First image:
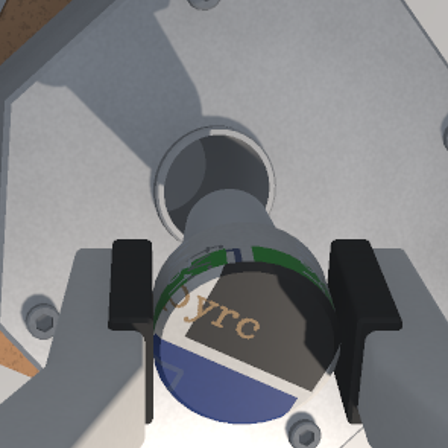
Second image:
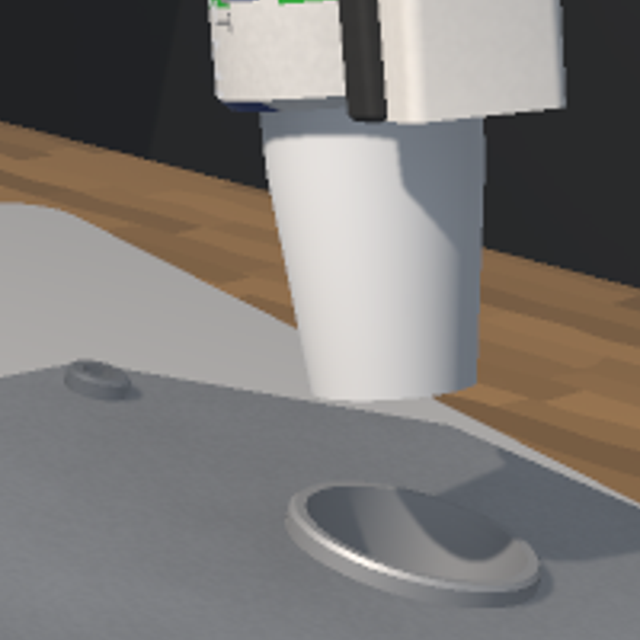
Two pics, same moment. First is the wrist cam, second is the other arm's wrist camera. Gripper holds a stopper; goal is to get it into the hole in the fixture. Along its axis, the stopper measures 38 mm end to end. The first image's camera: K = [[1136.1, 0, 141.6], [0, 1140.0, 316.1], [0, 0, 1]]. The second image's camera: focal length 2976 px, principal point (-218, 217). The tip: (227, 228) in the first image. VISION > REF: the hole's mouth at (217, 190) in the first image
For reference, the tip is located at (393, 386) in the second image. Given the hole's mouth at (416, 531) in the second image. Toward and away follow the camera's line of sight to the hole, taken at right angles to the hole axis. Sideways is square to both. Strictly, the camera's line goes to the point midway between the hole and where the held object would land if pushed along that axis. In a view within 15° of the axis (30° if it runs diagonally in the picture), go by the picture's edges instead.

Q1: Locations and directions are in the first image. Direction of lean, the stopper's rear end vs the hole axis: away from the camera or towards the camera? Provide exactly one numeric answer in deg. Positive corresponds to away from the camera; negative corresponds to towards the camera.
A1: -6
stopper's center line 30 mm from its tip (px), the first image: (242, 321)
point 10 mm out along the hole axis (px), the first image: (236, 199)
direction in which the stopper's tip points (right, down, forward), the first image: [0.00, -0.48, 0.88]
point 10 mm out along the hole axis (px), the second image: (446, 419)
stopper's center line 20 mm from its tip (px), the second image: (373, 143)
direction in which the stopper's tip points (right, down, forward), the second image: [0.10, 0.99, 0.08]
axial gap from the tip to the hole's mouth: 11.5 mm
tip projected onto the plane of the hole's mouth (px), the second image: (359, 515)
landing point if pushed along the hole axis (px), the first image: (206, 216)
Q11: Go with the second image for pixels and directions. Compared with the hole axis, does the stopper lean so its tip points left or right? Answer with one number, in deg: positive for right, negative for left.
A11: 19
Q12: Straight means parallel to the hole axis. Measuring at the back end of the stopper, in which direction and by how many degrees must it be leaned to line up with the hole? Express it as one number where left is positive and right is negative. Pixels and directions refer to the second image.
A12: -19°
